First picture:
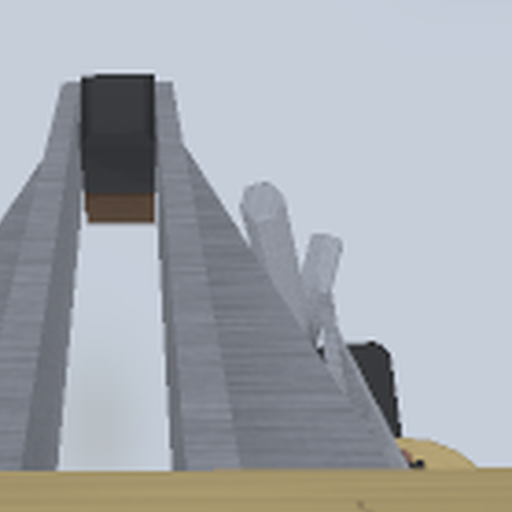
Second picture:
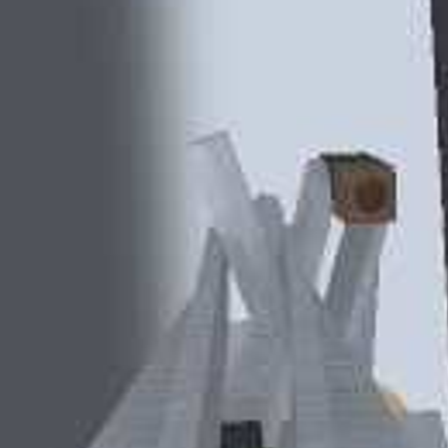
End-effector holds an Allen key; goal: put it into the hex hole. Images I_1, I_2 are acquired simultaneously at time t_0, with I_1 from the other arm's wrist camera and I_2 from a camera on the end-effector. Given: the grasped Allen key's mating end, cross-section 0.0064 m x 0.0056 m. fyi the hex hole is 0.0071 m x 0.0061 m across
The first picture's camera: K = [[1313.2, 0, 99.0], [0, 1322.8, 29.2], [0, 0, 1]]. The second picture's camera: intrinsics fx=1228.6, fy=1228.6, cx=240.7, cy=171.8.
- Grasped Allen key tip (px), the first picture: (261, 200)
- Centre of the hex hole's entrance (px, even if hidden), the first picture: (120, 191)
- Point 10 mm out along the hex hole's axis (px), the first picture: (121, 221)
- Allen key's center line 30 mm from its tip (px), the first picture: (282, 282)
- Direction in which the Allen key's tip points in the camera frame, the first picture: [-0.21, -0.54, -0.82]
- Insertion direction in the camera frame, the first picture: [-0.03, -0.55, -0.84]
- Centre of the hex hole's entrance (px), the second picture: (371, 196)
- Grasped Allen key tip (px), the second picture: (265, 209)
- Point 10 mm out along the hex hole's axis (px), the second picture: (385, 204)
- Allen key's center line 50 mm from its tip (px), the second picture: (262, 270)
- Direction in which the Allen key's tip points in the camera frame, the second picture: [0.03, -0.14, 0.99]
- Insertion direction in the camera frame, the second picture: [-0.15, -0.13, 0.98]
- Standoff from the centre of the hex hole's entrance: 0.6 mm
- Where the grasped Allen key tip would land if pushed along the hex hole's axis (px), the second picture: (265, 208)
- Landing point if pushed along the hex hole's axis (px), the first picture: (261, 198)
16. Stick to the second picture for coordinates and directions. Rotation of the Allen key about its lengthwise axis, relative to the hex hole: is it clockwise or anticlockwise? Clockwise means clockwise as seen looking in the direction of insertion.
Anticlockwise
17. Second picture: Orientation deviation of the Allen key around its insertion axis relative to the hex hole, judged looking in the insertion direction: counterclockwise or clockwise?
counterclockwise
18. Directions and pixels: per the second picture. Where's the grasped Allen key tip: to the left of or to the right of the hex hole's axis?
Left
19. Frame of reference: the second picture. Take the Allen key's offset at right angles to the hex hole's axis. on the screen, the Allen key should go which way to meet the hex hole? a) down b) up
b
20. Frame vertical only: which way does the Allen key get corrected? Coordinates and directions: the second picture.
Toward the top
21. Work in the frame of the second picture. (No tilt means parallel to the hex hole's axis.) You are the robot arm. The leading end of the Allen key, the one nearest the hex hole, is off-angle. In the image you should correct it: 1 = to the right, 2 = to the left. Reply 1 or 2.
2
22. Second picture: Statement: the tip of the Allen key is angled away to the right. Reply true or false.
true
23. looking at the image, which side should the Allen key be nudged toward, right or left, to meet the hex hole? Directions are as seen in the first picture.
left
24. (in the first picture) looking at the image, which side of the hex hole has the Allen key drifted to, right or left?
right
